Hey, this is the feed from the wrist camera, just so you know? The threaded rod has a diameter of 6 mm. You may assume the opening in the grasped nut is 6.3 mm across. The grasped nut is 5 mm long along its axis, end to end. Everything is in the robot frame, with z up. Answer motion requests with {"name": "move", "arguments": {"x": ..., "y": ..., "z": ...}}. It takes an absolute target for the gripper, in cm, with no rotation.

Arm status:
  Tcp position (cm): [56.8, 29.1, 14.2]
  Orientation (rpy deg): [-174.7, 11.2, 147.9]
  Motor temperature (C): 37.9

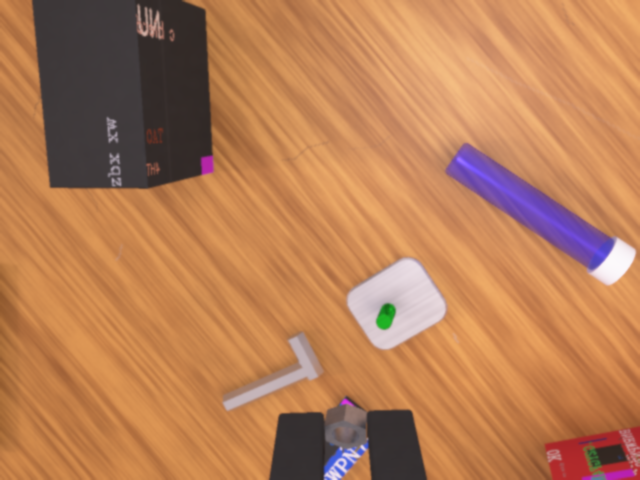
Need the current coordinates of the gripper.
[56.8, 29.1, 14.2]
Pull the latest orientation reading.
[-174.7, 11.2, 147.9]
